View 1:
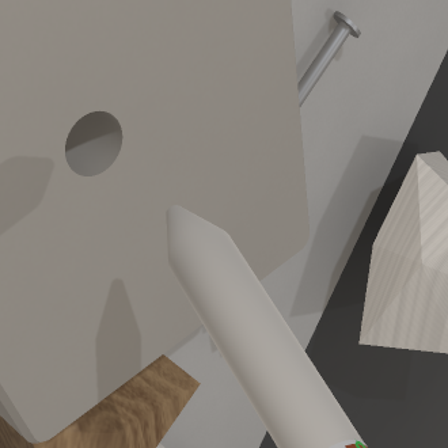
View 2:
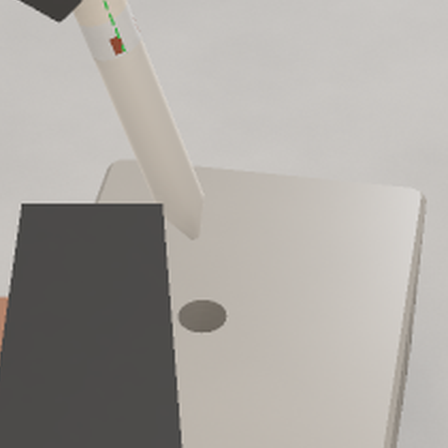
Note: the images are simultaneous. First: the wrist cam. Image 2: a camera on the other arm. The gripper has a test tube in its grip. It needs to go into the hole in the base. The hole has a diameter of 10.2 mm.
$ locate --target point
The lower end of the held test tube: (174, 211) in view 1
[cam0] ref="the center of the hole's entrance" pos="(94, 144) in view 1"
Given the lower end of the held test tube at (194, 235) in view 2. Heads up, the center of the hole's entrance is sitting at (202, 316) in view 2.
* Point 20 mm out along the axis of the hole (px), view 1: (184, 214)
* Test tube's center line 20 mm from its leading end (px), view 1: (237, 313)
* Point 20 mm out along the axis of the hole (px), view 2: (200, 241)
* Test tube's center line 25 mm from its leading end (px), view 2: (153, 137)
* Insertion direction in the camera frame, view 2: [0.03, 0.70, 0.72]
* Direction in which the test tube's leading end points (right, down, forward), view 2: [0.32, 0.67, 0.67]
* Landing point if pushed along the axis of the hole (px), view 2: (196, 310)
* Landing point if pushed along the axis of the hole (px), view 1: (82, 141)
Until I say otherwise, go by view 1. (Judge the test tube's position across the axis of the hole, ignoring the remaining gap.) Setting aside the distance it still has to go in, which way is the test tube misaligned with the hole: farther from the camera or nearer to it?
Nearer
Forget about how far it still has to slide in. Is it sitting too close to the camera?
Yes
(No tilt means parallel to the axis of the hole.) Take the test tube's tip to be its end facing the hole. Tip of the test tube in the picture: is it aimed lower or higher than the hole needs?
higher
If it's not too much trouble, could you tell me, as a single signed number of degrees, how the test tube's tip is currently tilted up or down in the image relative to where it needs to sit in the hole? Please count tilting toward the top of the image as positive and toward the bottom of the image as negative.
+16.0°
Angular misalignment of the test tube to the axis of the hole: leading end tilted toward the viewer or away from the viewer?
Away
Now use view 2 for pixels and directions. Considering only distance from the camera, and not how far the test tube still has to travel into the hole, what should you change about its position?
Move it closer to the camera
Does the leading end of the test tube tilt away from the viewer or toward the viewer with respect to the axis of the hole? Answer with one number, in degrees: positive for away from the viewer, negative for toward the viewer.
-0.9
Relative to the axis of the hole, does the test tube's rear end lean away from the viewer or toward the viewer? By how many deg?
0.9° away
